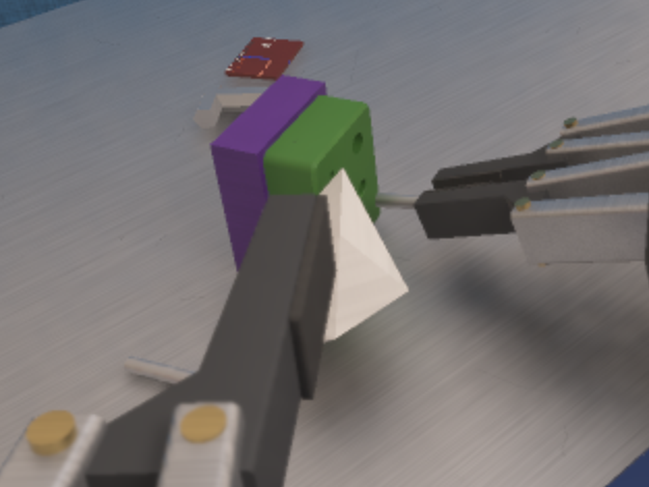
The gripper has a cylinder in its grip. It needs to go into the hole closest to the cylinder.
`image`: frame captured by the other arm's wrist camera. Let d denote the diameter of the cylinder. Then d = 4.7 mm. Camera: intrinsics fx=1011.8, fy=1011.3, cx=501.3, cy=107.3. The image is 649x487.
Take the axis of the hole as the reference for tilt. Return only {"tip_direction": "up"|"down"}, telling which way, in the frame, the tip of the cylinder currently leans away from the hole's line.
{"tip_direction": "down"}

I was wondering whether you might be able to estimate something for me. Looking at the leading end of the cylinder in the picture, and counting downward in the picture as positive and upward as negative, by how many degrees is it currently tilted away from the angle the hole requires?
+8°

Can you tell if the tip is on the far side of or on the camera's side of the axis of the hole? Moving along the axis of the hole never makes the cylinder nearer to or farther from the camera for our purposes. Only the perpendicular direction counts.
far side

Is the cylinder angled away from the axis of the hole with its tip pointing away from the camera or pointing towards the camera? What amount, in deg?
Unclear from this view: somewhere between 11° towards and 23° away. A closer look or another angle would help.
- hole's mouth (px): (362, 187)
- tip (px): (377, 200)
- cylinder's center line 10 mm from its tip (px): (406, 201)
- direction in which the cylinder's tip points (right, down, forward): [-0.96, -0.03, 0.27]
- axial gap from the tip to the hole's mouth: 5.0 mm
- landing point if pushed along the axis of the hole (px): (364, 197)
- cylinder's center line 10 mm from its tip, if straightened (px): (405, 205)
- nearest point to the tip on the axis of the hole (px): (376, 190)
